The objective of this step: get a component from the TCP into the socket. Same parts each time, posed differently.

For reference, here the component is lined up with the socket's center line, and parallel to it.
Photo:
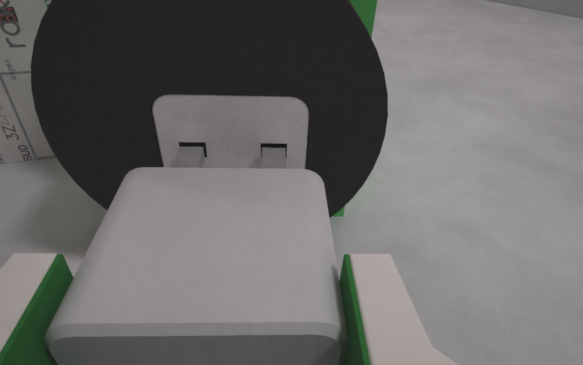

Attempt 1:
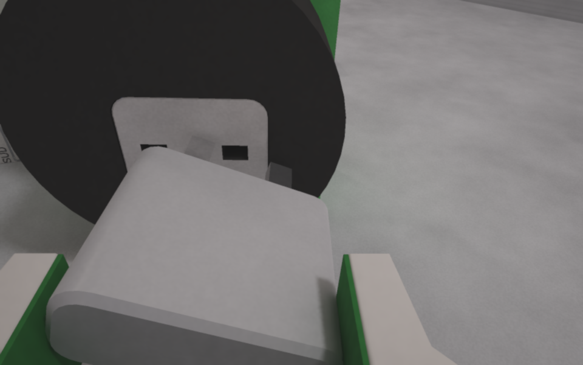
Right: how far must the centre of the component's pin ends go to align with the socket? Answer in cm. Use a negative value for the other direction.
-1.25
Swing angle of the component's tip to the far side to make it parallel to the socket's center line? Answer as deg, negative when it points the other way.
-1.0
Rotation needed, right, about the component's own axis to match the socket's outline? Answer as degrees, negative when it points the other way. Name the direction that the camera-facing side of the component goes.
-19.8
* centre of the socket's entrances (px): (195, 152)
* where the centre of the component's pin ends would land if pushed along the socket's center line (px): (241, 153)
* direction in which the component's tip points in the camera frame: [0.01, -0.58, 0.81]
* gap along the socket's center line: 0.19 cm

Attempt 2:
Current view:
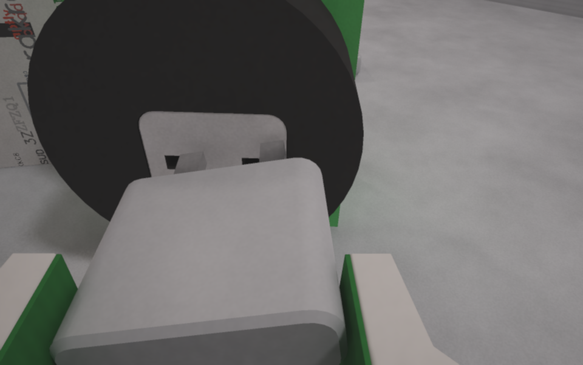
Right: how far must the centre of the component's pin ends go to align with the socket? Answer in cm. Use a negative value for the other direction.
-0.35
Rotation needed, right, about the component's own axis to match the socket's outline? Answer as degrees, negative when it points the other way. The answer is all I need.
8.9
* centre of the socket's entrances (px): (216, 163)
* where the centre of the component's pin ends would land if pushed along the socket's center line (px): (234, 147)
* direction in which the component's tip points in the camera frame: [-0.03, -0.61, 0.79]
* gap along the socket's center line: 0.25 cm

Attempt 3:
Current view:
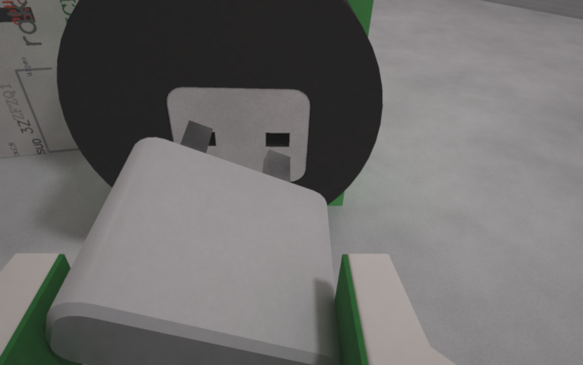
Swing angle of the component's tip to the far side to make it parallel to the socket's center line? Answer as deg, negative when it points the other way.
3.8
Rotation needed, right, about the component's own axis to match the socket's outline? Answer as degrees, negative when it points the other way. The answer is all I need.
-22.4
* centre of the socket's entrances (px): (240, 139)
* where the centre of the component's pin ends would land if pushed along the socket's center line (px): (242, 124)
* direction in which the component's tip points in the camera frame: [0.01, -0.66, 0.75]
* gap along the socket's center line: 1.06 cm

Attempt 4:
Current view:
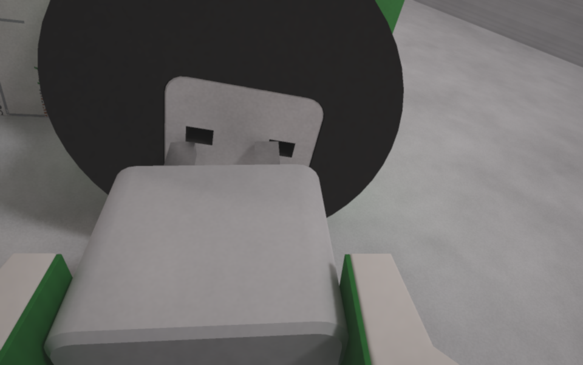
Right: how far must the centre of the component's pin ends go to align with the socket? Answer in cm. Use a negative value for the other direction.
0.38
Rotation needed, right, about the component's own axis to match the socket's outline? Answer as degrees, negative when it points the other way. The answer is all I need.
9.6
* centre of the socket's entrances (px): (240, 142)
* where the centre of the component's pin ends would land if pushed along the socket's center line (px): (225, 145)
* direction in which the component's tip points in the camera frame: [-0.07, -0.64, 0.76]
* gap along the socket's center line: 0.08 cm

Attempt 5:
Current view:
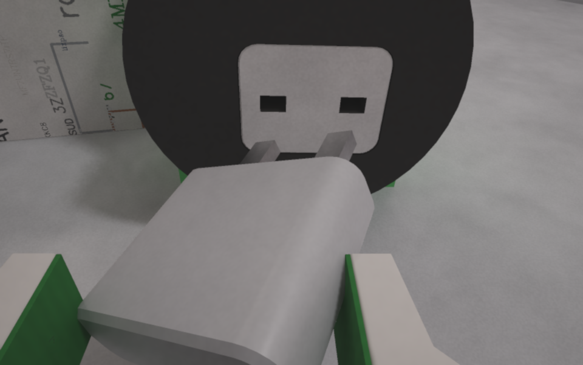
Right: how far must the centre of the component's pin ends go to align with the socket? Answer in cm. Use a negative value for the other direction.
0.38
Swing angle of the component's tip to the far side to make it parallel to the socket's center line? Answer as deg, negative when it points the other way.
4.0
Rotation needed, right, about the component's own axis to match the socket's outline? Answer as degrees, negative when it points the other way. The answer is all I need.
25.1
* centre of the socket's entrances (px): (313, 104)
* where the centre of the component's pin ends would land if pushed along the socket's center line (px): (301, 118)
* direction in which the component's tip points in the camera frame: [0.38, -0.66, 0.65]
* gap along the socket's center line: 1.25 cm
